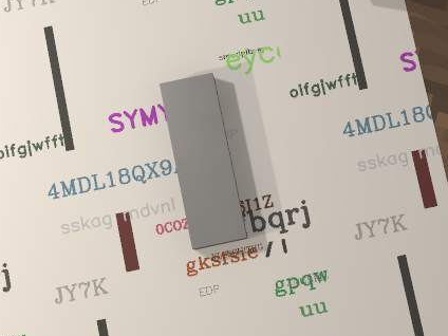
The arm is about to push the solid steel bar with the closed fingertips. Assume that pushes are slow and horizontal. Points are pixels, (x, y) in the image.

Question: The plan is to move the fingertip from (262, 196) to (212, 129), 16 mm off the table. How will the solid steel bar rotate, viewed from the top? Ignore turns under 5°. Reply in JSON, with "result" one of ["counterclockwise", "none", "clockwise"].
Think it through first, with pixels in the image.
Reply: In the image, it goes mostly up.
The center of mass is at (203, 161).
The push's line passes right of the center of mass.
Pushing up, right of the center of mass, turns it counterclockwise.
Answer: {"result": "counterclockwise"}
